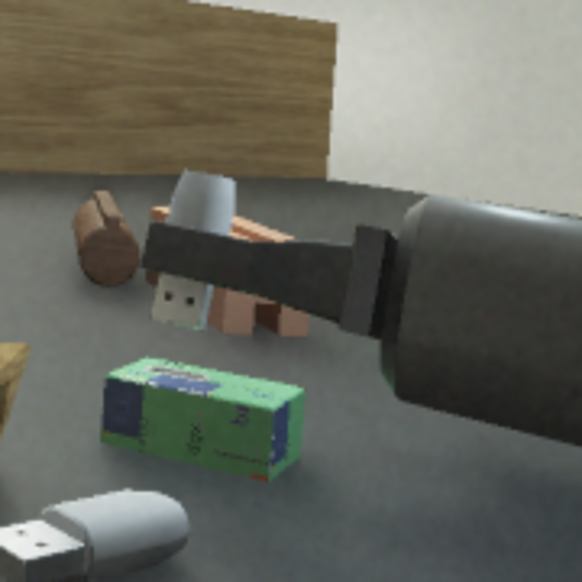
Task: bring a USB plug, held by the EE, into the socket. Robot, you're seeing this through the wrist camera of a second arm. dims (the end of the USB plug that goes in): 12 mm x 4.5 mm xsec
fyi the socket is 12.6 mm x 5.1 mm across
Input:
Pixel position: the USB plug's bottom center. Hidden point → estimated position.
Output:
(177, 324)

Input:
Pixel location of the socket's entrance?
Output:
(176, 373)

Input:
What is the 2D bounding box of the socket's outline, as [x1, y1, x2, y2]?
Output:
[146, 366, 206, 380]

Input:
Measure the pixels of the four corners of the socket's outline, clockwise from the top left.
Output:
(146, 370), (155, 366), (206, 376), (197, 380)

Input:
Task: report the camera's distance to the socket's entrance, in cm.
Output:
28.6 cm

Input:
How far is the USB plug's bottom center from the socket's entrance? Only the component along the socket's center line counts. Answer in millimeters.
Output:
11 mm

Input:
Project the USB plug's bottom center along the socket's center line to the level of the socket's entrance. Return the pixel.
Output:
(173, 372)

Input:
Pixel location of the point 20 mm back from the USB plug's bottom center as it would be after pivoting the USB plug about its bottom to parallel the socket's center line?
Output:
(184, 236)

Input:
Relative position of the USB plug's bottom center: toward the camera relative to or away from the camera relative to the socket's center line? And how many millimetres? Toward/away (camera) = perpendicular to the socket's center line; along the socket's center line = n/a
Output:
Hard to tell from this view: somewhere between 4 mm toward and 9 mm away. A closer look or another angle would help.

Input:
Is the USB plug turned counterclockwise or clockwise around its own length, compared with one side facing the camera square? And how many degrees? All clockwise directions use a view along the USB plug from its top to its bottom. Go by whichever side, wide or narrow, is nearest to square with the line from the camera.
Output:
Unclear from this view: probably between 28 deg clockwise and 1 deg counterclockwise. A closer look or another angle would help.

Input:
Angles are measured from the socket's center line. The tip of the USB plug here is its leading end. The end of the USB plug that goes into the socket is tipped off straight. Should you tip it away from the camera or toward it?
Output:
away

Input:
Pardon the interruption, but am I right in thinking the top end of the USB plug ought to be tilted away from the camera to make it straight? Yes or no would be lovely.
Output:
No

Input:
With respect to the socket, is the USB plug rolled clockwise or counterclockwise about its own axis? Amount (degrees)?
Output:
Can't tell exactly from this view: somewhere between 12 deg clockwise and 17 deg counterclockwise. I'd look again from closer, or from another side.

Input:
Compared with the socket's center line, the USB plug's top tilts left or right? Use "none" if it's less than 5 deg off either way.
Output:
right

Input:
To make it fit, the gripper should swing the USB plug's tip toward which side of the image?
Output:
Right
